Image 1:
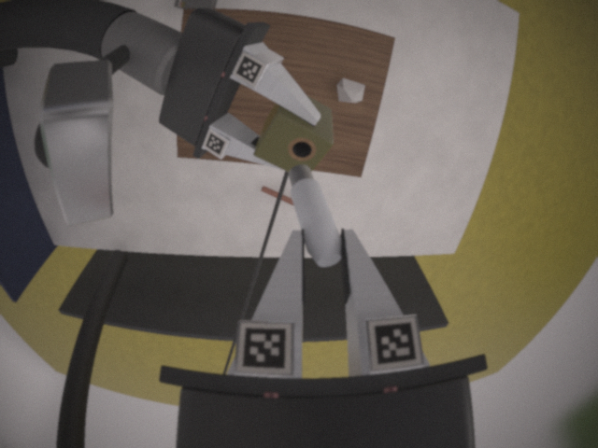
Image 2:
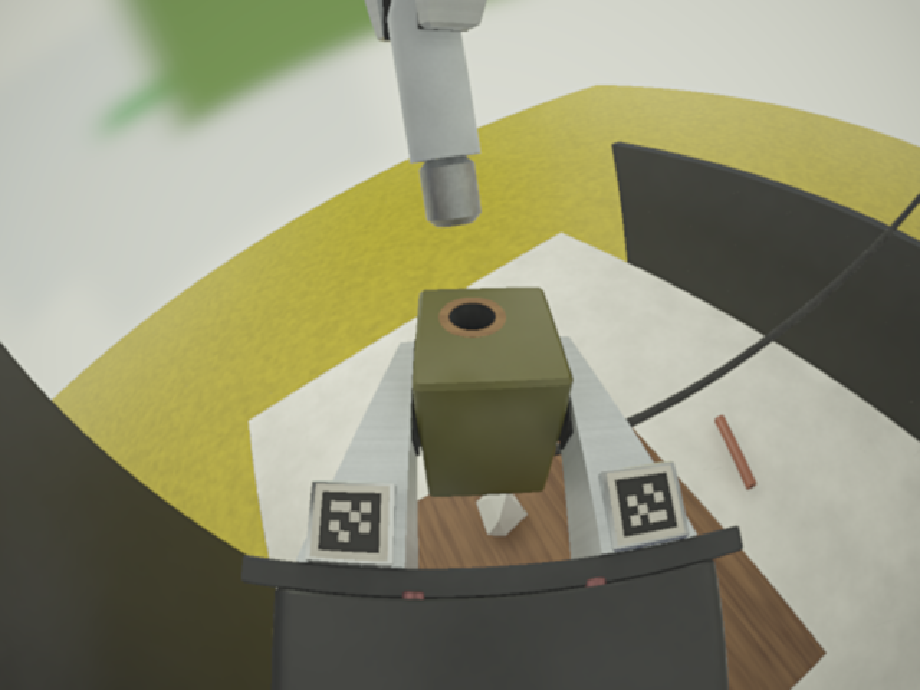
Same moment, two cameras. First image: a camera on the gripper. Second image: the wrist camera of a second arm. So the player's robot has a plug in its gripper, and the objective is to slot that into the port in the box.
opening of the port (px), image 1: (302, 149)
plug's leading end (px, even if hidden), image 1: (298, 171)
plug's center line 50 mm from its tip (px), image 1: (327, 253)
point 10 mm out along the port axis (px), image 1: (300, 159)
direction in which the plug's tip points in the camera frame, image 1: [-0.21, -0.76, 0.62]
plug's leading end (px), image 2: (455, 223)
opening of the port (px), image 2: (472, 316)
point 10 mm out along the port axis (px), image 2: (472, 281)
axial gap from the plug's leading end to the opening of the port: 26 mm
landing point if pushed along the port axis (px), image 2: (458, 321)
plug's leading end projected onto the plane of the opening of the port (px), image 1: (302, 143)
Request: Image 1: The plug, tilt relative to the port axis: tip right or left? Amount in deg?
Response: left, 17°
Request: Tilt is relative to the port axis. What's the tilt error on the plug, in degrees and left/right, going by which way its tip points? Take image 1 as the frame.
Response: 17° left
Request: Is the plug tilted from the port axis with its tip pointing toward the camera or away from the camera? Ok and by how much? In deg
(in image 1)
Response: toward, 1°
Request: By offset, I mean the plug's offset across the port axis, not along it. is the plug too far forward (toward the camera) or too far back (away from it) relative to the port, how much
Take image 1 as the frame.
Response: too far forward, 4 mm
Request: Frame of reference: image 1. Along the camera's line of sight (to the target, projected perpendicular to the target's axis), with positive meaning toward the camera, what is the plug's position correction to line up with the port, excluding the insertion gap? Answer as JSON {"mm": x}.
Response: {"mm": -4}
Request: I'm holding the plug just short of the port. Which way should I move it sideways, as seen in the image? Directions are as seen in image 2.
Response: Right.
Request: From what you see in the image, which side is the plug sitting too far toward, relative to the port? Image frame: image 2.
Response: The left
